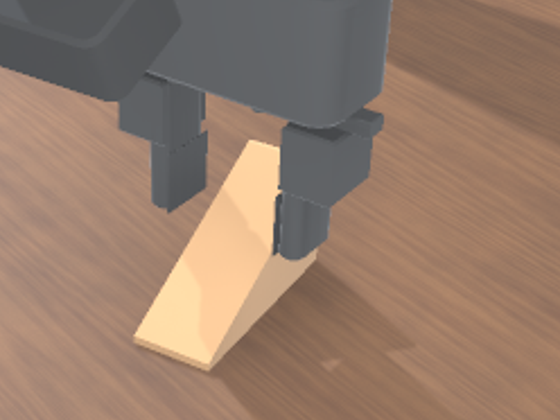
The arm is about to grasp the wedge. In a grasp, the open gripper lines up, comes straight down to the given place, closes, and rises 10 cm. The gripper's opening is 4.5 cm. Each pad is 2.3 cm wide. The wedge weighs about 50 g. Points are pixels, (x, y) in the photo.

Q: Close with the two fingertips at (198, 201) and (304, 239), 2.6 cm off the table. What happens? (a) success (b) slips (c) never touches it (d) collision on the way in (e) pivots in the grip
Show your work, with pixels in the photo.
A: Way in: clear.
The fingers overlap it by 1.1 cm from their tips.
Width at the pads: 3.0 cm
Once gripped, the pads press on it head-on.
Weight: about 50 g
Center of mass: (246, 250), 0.5 cm horizontally from the middle of where it's gripped
The pads can hold that.
Answer: a
